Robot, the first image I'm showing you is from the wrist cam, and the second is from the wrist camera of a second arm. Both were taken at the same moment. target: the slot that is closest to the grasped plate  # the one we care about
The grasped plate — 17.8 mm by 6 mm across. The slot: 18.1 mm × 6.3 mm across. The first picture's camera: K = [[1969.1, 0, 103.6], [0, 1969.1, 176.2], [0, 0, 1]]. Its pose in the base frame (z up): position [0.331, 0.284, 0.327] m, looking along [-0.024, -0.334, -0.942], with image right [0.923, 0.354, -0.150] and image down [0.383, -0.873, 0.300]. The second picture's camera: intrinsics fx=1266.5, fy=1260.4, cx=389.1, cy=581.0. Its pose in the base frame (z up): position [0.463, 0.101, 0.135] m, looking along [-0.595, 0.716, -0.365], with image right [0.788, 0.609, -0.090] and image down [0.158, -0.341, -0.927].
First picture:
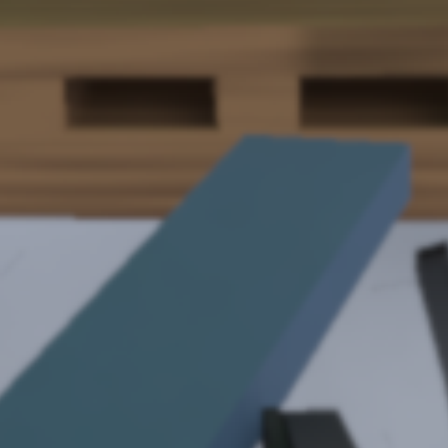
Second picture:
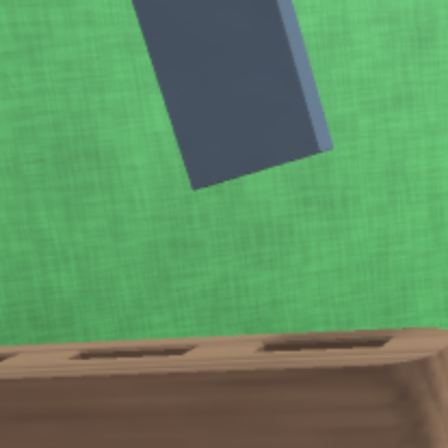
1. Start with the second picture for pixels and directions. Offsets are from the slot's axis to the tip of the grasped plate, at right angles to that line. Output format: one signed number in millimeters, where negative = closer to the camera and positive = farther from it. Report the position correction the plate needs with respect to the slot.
-1.1
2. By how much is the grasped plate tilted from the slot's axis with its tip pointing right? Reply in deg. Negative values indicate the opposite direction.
10
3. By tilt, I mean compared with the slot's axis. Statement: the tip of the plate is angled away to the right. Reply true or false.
true
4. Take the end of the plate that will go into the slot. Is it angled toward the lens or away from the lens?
Toward the lens
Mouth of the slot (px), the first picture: [376, 103]
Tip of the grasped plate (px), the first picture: [327, 165]
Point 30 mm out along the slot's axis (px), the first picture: [370, 181]
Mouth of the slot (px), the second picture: [319, 344]
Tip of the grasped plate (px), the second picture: [263, 170]
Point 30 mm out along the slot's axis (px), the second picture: [293, 104]
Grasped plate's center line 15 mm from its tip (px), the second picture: [226, 47]
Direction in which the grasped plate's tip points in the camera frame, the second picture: [0.27, 0.91, 0.32]
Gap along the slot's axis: 22.6 mm
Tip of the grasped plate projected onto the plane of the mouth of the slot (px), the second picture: [284, 346]
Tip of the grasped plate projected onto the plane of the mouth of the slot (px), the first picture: [335, 107]
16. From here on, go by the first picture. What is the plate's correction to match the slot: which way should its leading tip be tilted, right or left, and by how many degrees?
Left, 11 degrees
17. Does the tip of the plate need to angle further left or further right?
Further left
